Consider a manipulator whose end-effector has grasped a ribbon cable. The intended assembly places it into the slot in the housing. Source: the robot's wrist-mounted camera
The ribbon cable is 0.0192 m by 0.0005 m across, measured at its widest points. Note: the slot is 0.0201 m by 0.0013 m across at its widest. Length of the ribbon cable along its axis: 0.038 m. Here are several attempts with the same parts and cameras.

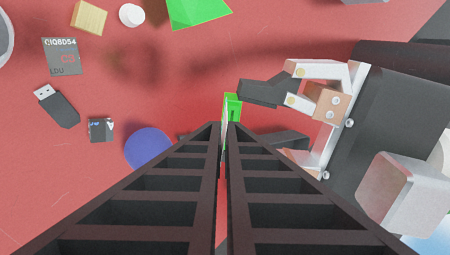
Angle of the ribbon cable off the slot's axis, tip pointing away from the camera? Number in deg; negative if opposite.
0
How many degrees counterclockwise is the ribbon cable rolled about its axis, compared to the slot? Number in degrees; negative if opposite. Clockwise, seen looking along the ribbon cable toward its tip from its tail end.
-2
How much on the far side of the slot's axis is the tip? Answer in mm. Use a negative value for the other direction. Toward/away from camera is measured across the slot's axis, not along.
-8.7
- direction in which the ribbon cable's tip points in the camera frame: [0.00, -0.36, 0.93]
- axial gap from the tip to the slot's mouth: 3.8 mm

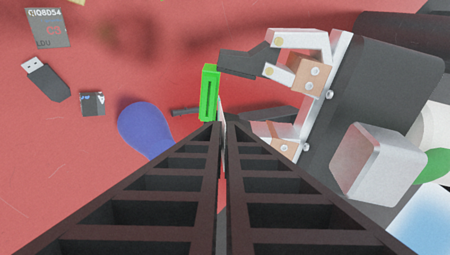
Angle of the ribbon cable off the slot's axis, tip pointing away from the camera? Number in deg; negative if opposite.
4
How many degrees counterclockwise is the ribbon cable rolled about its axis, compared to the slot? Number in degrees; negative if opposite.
5
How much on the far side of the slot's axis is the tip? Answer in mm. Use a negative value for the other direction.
3.1
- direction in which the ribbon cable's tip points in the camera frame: [-0.09, -0.38, 0.92]
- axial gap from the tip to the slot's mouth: 9.2 mm

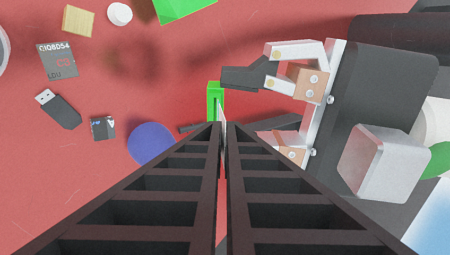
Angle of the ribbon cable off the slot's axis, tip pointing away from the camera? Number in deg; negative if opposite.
5
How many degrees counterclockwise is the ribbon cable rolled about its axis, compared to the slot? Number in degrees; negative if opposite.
0
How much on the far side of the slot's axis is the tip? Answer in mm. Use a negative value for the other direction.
-3.3
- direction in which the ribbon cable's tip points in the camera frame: [-0.10, -0.31, 0.95]
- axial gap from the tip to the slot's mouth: 12.4 mm

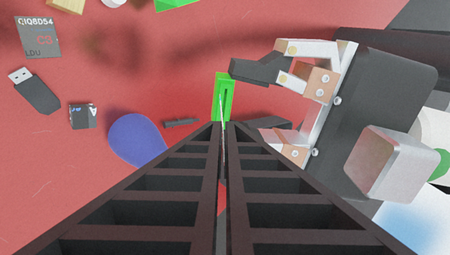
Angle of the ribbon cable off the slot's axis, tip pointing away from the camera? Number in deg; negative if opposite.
-1
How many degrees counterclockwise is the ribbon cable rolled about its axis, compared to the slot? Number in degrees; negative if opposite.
10
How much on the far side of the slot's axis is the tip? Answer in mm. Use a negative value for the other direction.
-0.5
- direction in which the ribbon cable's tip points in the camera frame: [-0.05, -0.41, 0.91]
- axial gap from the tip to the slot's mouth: 8.3 mm

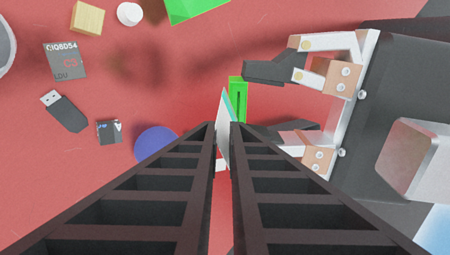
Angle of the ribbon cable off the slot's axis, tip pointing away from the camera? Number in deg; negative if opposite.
-14
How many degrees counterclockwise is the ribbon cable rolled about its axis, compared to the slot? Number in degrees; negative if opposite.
21
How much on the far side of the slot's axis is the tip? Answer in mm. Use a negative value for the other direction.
-5.4
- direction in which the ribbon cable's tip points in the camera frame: [0.10, -0.58, 0.81]
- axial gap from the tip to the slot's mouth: 4.1 mm

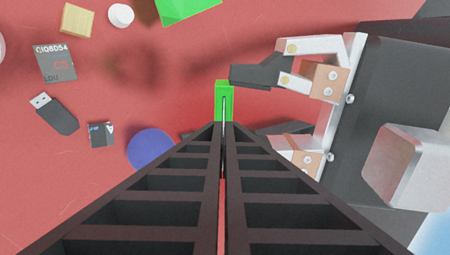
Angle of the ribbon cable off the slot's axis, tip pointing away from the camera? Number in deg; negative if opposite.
0
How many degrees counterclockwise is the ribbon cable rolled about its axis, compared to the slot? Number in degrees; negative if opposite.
0
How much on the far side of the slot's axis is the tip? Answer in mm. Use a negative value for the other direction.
0.0
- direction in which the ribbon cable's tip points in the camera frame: [0.00, -0.35, 0.94]
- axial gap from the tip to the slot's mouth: 0.1 mm

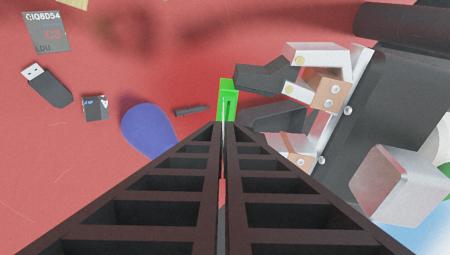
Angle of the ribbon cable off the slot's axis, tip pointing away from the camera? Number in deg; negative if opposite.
9
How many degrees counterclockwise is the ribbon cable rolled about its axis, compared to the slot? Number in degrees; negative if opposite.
7
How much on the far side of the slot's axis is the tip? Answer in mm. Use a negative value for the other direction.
-3.3
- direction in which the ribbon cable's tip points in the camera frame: [0.00, -0.35, 0.94]
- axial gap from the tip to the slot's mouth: 2.7 mm

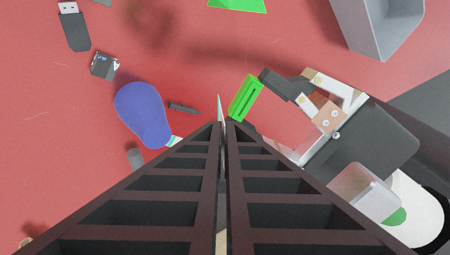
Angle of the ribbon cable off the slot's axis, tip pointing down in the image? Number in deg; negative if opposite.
-3
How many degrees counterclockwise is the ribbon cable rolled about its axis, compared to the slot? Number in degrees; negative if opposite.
29
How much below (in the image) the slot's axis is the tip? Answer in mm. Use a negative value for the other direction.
-2.7
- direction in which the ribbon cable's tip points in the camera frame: [-0.09, -0.40, 0.91]
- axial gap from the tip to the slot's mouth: 29.0 mm
